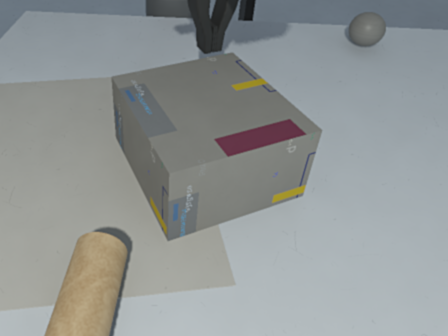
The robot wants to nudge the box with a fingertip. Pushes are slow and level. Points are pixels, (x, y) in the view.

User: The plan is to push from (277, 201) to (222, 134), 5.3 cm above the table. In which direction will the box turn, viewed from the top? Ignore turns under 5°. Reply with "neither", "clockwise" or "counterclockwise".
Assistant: neither
